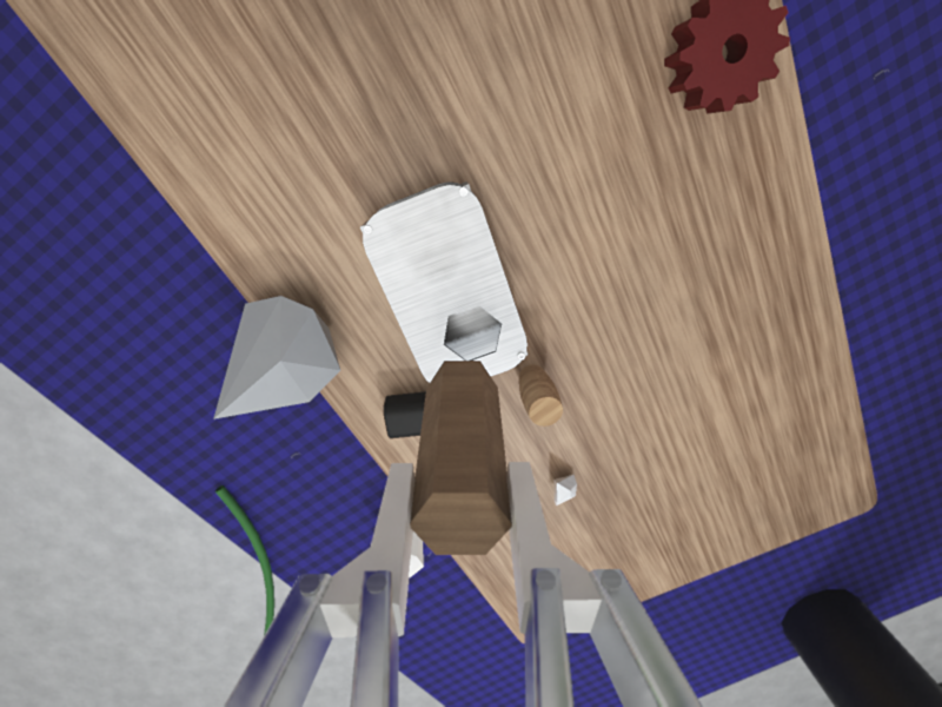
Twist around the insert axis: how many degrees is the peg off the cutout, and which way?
20.3°, clockwise
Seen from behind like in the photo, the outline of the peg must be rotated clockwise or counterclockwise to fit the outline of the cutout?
counterclockwise
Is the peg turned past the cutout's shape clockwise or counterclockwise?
clockwise
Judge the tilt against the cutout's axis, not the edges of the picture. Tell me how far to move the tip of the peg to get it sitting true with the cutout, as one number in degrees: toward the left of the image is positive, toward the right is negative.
3.5°
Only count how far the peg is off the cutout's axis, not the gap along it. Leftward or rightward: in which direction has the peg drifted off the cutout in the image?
Leftward
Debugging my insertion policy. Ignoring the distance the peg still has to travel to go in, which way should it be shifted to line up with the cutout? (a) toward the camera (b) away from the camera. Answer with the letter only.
a
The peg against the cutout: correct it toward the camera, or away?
toward the camera
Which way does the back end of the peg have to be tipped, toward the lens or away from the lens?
Toward the lens
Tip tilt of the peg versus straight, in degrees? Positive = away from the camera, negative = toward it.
-5.1°
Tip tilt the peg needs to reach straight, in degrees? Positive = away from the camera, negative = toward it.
+5.1°
